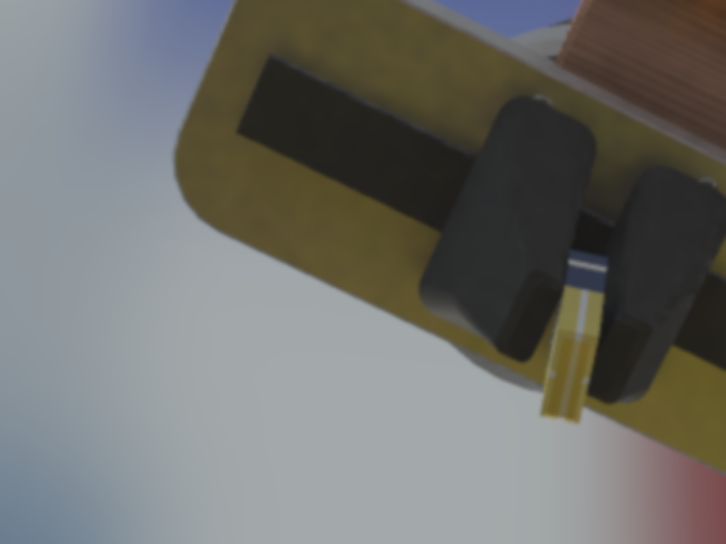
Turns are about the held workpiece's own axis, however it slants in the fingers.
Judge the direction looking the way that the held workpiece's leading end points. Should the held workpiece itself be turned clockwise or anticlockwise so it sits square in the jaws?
Anticlockwise
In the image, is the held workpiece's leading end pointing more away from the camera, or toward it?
Toward
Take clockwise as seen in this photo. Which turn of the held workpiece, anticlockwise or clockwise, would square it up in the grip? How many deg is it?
Clockwise, 13.9°
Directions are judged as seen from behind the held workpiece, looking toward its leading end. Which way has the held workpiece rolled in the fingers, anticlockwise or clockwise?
Clockwise
